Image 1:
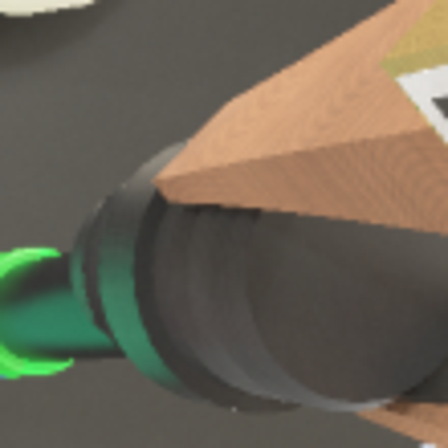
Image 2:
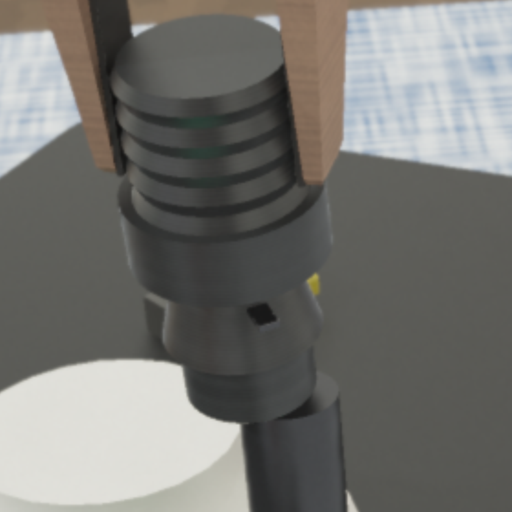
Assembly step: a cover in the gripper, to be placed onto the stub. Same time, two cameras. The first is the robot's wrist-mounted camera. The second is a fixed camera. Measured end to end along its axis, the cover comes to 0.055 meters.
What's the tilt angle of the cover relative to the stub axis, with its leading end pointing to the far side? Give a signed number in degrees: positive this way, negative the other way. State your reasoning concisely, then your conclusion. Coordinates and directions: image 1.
Leading end at [147, 266]
50 mm back along its center line: [336, 273]
If it were straight, that would be at [376, 226]
The difference has a component of 44.1 px to the near side
At about 9.04 px/mm, that's 44.1 / 9.04 = 4.9 mm
Its tail end leans asin(4.9 / 50) = 6° that way, so its leading end points to the far side
Final answer: 6
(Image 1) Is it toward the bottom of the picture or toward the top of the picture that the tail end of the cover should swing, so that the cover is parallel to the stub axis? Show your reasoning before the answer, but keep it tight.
Leading end at [147, 266]
50 mm back along its center line: [336, 273]
If it were straight, that would be at [376, 226]
The difference has a component of 40.1 px toward the bottom of the picture
At about 10.77 px/mm, that's 40.1 / 10.77 = 3.7 mm
Its tail end leans asin(3.7 / 50) = 4° that way, so its leading end points toward the top of the picture
Final answer: up
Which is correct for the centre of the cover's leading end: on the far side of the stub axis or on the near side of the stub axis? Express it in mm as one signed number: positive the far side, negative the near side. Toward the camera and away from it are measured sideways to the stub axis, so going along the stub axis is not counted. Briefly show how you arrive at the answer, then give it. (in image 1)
Image 1: leading end at [147, 266], stub at [174, 292]
Image 2: leading end at [251, 384], stub at [287, 393]
Let g be the gap along the axis, d the offset away from image 1's camera, and s the offset downward in image 1
s ≈ -3.6 mm
In image 1 it looks -2.7 mm out along the axis: 0.45 g + 0.89 d + 0.02 s = -2.7
In image 2 it looks 1.8 mm out along the axis: 0.86 g + 0.29 d - 0.41 s = 1.8
Solving: g = 1.7 mm, d = -3.8 mm
Final answer: -3.8
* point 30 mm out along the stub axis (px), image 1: [298, 275]
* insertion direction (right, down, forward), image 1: [-0.48, 0.06, 0.87]
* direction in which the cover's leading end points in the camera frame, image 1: [-0.40, -0.02, 0.91]
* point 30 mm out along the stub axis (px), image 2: [270, 211]
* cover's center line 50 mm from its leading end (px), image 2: [207, 89]
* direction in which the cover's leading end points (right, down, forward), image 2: [0.04, 0.78, 0.63]
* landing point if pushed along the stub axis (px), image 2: [252, 393]
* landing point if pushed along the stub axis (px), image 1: [141, 267]
